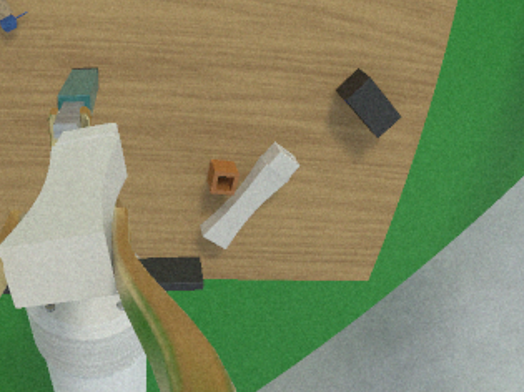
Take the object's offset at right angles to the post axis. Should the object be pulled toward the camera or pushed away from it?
pulled

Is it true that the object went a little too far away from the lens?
Yes

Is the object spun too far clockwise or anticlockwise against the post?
anticlockwise

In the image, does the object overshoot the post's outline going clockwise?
No.

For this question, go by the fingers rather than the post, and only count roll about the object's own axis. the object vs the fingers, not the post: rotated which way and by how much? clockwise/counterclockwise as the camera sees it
counterclockwise, 9°

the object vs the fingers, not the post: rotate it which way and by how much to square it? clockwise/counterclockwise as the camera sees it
clockwise, 9°

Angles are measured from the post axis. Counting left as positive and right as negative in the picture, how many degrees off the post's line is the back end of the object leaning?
2°

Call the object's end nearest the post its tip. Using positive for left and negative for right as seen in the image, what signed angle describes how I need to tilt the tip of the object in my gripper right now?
2°

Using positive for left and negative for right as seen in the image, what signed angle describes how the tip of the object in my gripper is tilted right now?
-2°

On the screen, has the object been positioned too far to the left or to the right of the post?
It has been positioned too far to the right.

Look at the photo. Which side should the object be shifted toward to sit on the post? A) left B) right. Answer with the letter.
A

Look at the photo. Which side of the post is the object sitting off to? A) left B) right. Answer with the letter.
B
